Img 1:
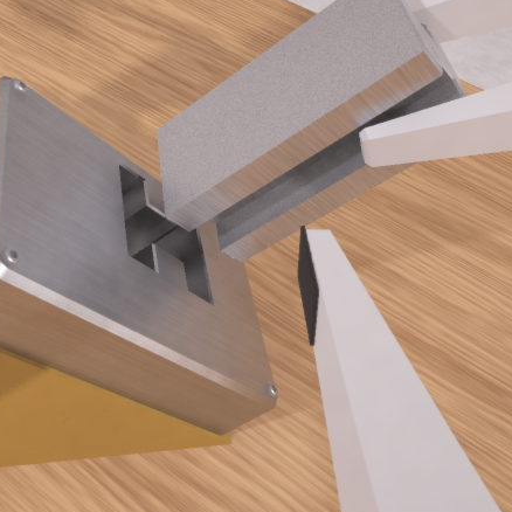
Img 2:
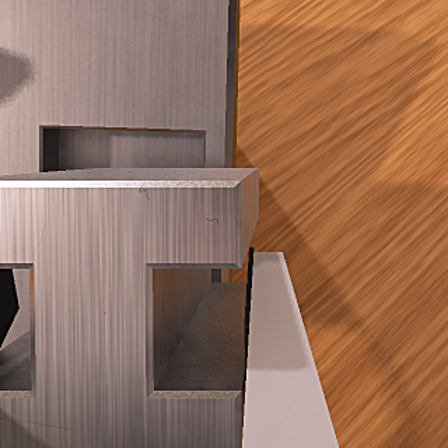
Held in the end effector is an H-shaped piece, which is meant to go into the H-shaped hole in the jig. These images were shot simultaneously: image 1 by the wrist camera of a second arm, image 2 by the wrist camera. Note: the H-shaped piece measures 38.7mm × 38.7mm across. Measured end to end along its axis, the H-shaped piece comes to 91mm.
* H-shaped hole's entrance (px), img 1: (166, 232)
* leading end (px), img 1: (197, 197)
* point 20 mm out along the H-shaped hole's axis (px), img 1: (212, 201)
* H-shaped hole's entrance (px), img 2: (122, 209)
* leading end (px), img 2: (178, 248)
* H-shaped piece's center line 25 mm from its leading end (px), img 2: (163, 262)
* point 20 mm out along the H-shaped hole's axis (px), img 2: (111, 218)
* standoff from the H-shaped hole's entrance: 10 mm
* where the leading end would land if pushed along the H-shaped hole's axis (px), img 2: (180, 243)
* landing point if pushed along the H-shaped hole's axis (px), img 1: (176, 211)
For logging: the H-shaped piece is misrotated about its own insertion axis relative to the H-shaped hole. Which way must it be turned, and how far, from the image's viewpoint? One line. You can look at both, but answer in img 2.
clockwise 2 degrees
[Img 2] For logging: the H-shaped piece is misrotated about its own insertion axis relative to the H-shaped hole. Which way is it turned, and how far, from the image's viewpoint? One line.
counterclockwise 2 degrees
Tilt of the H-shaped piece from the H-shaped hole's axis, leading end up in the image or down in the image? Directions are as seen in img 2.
down
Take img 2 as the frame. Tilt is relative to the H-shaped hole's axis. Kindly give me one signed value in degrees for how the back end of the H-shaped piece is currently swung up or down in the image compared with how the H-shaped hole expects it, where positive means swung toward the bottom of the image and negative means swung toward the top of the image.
-2°
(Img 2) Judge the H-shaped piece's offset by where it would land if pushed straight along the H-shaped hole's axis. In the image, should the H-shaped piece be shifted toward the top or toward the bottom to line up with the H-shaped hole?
Toward the top
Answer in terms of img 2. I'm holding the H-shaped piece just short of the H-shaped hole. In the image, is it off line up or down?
down
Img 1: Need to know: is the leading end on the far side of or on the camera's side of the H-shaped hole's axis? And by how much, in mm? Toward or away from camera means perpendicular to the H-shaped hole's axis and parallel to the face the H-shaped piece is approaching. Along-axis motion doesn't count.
16 mm to the far side
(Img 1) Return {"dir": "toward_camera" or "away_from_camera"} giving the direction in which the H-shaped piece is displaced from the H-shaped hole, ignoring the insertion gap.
{"dir": "away_from_camera"}
